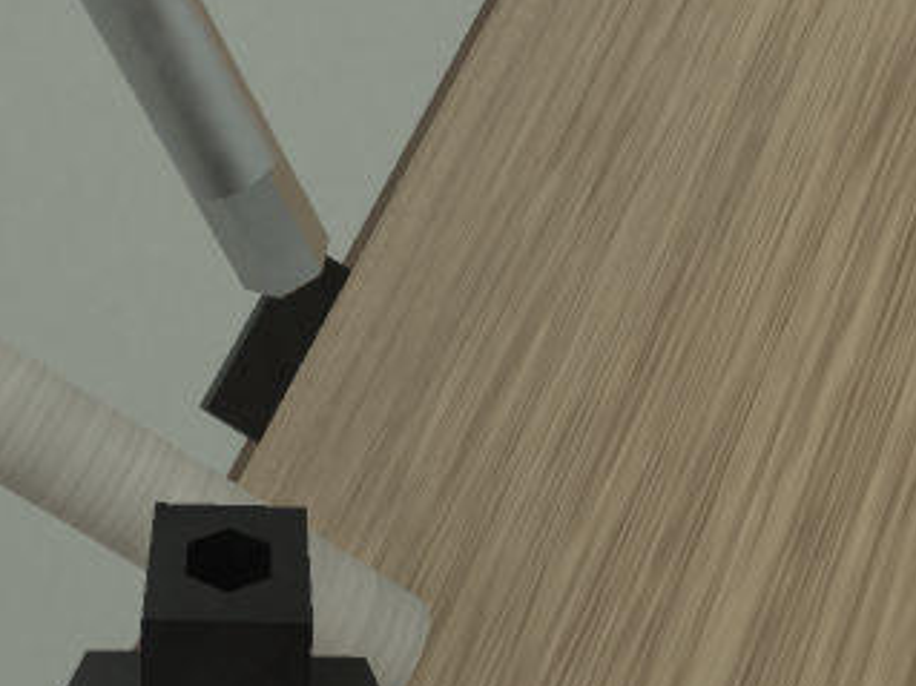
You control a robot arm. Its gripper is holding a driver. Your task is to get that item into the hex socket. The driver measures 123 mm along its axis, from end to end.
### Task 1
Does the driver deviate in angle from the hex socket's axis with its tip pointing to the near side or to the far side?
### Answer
far side
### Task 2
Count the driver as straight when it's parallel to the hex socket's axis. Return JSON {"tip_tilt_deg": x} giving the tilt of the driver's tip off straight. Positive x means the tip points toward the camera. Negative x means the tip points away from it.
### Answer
{"tip_tilt_deg": -10}
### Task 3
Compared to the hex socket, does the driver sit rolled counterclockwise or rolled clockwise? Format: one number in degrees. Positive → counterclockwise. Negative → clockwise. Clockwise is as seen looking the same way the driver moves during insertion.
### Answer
-16
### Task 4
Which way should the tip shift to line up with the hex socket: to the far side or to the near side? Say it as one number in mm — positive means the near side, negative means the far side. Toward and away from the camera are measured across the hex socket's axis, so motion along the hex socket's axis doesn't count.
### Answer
-2.6
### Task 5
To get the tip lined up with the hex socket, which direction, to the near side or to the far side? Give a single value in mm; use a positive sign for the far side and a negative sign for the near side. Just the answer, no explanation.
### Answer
2.6
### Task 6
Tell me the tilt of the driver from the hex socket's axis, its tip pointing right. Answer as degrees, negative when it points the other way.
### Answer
27
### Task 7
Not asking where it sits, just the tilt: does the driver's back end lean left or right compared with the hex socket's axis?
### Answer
left
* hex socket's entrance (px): [229, 559]
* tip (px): [290, 268]
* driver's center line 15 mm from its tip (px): [204, 113]
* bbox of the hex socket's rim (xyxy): [185, 529, 272, 591]
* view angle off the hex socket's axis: 53 deg
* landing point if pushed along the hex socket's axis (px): [278, 582]
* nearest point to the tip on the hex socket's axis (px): [238, 251]
